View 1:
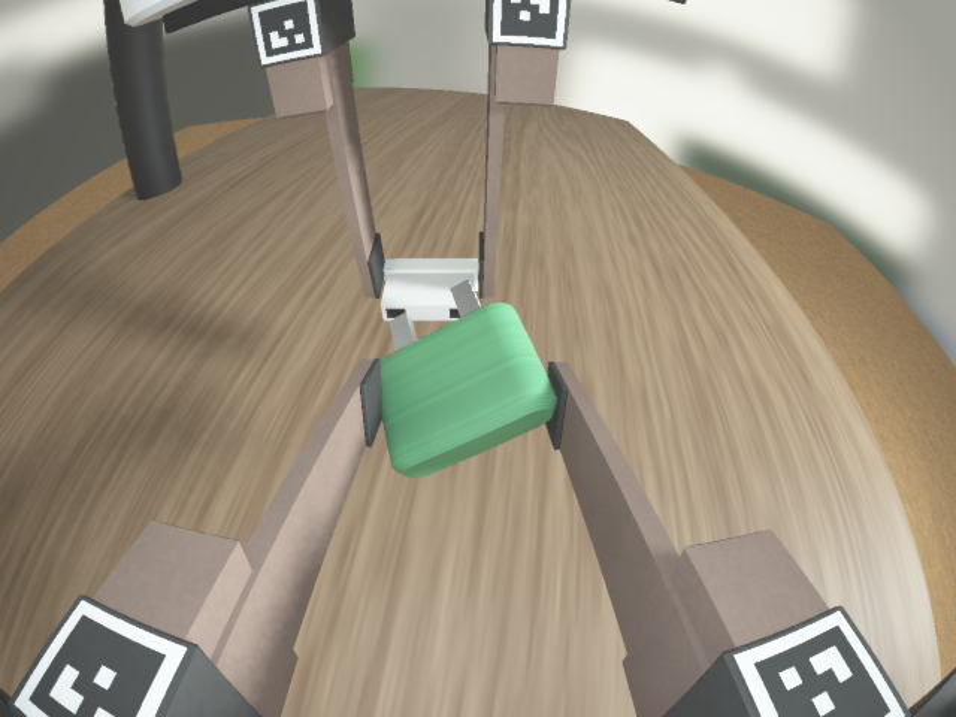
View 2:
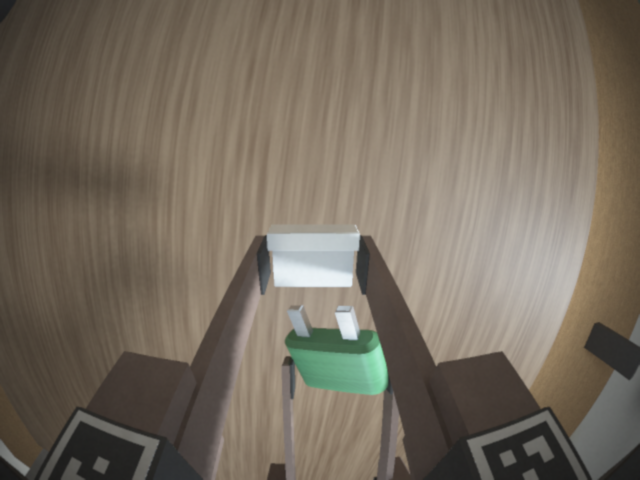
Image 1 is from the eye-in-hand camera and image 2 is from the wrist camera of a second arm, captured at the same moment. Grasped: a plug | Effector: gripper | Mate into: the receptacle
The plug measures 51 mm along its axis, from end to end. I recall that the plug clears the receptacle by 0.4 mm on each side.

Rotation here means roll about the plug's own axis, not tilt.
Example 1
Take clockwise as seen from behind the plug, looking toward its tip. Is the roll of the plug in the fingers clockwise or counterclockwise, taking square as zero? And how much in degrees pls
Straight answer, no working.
counterclockwise, 24 degrees
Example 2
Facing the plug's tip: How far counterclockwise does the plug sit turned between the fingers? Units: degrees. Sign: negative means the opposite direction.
-24
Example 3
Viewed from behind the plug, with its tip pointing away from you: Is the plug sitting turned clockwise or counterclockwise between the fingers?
counterclockwise
